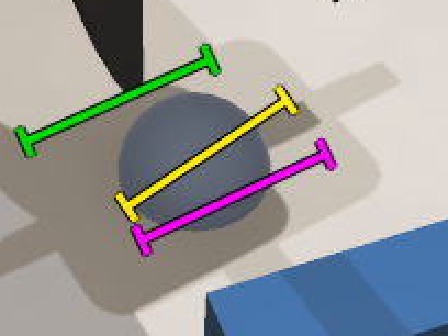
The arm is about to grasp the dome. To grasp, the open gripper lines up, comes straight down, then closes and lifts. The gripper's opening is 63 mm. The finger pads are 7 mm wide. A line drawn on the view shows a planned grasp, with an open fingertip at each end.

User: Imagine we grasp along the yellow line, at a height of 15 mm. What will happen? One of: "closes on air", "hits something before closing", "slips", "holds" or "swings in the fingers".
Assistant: slips
